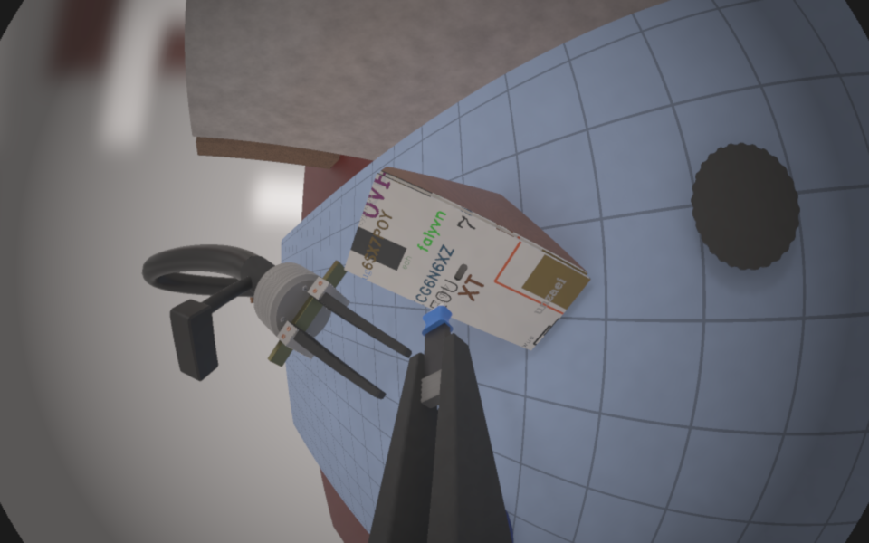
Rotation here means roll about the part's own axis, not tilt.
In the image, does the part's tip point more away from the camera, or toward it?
Away
